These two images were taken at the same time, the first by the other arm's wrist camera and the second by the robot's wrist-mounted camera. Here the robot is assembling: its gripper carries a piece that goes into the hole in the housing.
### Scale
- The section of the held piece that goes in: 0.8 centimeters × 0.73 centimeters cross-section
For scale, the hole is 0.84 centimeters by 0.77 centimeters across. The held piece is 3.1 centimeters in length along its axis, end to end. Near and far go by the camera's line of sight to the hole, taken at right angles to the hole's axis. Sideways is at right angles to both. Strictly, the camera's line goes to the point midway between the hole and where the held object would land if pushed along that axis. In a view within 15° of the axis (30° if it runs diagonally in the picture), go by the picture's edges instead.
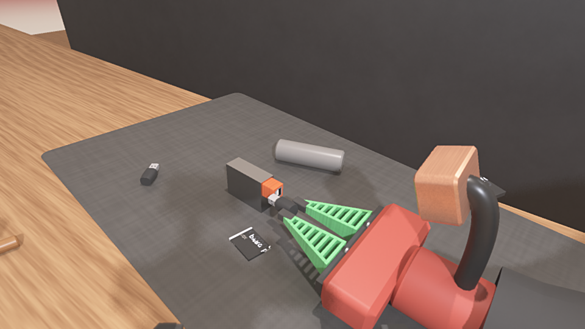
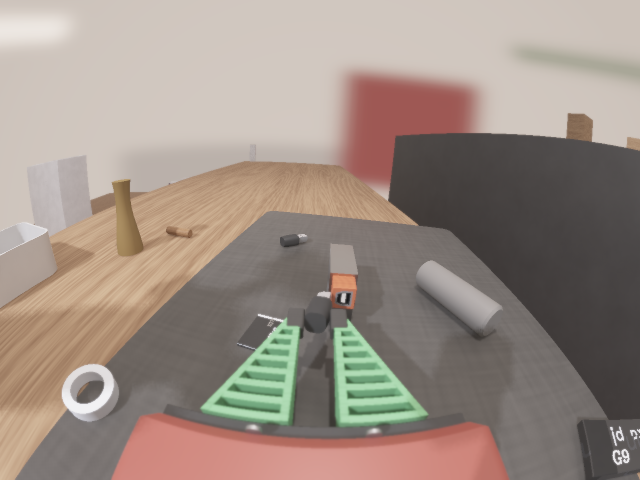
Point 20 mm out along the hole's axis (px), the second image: [344, 319]
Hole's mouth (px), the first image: [278, 192]
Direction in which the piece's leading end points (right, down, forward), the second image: [0.16, -0.19, 0.97]

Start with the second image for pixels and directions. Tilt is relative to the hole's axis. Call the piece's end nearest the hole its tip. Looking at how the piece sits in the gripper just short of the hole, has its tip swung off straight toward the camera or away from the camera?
Its tip has swung 9.9° away from the camera.

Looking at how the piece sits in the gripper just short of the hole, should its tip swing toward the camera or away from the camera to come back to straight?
Its tip should swing 9.9° toward the camera.
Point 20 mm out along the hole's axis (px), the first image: [294, 201]
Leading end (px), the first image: [271, 198]

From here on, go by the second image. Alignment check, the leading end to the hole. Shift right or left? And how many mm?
11.2 mm right

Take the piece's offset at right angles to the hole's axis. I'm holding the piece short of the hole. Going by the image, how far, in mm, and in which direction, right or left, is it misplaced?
11.2 mm, left

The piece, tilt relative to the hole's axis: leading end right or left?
Right

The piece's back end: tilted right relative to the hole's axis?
No
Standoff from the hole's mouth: 1.0 mm
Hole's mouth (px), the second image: [343, 298]
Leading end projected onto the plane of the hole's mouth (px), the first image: [270, 198]
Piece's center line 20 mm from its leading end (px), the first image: [285, 206]
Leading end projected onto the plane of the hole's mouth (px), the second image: [324, 296]

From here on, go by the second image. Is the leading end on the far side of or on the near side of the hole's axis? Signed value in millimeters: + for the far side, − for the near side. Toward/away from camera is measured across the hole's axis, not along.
-1.4

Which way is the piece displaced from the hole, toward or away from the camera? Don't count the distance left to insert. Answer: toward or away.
toward
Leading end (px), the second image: [324, 297]

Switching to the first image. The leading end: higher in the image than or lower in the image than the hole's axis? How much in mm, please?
8.0 mm lower

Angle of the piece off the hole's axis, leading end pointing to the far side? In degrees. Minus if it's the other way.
+11.8

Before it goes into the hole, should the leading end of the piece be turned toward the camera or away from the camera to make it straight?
toward
